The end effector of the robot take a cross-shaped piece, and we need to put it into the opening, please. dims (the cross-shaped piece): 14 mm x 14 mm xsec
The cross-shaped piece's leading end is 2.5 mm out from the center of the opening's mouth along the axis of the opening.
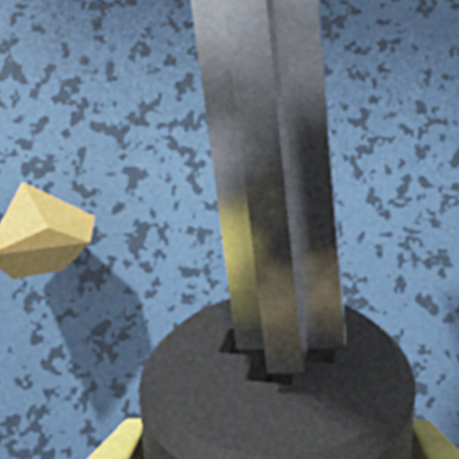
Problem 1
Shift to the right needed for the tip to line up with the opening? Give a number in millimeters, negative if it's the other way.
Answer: -2
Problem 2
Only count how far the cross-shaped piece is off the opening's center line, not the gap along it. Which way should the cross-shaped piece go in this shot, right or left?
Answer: It should go left.
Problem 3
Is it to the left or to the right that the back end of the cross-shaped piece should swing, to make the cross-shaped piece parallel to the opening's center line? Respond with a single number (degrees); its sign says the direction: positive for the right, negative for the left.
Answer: 5
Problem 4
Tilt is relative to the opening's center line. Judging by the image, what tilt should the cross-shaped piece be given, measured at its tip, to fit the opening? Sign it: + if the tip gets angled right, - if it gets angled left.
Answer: -5°
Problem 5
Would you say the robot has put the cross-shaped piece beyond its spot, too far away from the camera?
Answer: No
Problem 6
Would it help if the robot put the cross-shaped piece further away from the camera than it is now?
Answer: Yes
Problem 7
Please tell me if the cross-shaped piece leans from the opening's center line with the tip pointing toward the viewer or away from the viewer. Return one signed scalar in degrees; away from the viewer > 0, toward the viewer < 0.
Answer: -3
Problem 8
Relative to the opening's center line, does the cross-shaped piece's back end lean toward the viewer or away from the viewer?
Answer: Away
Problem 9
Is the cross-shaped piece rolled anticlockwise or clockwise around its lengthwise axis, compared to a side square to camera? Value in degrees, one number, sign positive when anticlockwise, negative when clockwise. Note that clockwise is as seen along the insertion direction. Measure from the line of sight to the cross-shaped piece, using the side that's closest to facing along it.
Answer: -10
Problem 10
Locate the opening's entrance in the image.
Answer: (278, 343)
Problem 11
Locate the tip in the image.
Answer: (292, 343)
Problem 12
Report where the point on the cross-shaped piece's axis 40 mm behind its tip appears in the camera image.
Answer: (259, 31)
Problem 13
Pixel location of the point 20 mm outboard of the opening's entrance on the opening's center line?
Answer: (277, 208)
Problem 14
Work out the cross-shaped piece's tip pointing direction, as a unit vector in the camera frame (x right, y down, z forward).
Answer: [0.10, 0.97, 0.20]
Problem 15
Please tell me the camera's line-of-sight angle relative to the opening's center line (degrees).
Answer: 55°
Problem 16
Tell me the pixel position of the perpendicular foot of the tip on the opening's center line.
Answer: (278, 328)
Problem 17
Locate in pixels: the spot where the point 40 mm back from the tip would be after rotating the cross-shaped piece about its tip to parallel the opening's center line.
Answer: (291, 29)
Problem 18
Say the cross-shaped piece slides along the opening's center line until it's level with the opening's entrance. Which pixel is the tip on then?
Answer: (292, 359)
